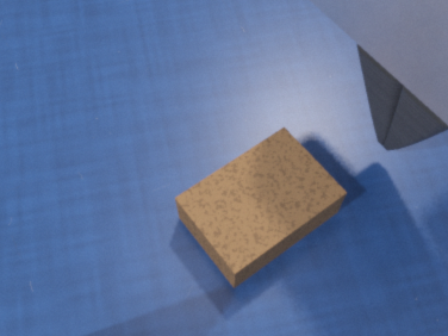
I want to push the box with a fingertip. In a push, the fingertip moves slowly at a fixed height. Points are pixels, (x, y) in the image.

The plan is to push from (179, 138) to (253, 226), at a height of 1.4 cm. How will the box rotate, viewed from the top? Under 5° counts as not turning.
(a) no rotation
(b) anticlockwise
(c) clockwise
b
